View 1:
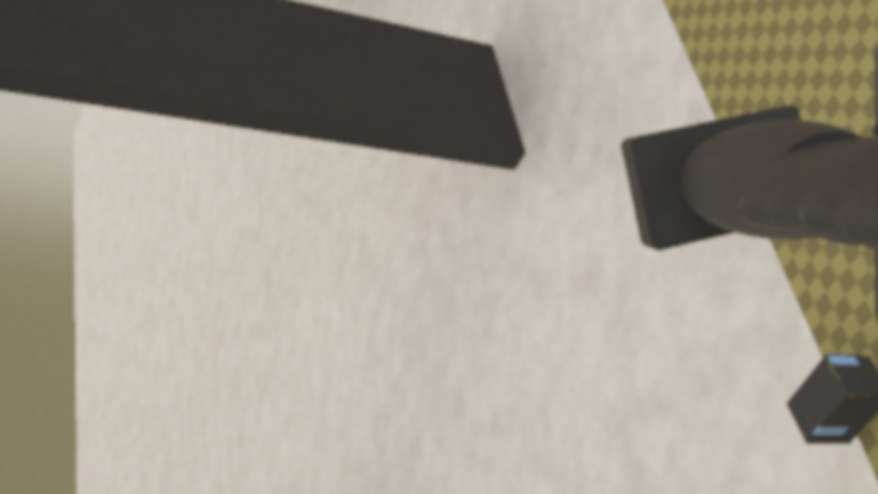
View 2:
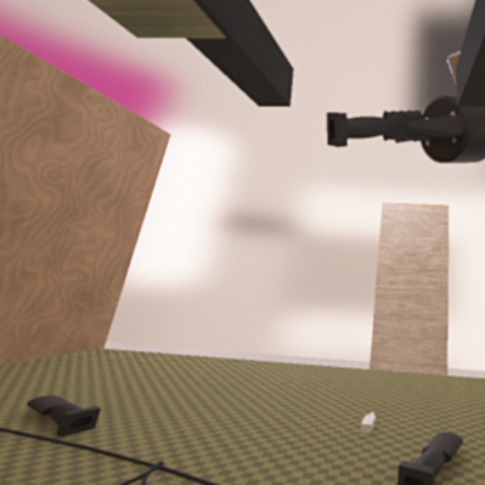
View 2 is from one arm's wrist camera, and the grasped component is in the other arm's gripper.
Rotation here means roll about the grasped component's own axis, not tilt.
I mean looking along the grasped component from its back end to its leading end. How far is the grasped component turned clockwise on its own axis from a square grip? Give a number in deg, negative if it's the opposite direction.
-12
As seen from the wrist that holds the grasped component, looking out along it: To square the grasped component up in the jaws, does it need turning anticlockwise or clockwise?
clockwise
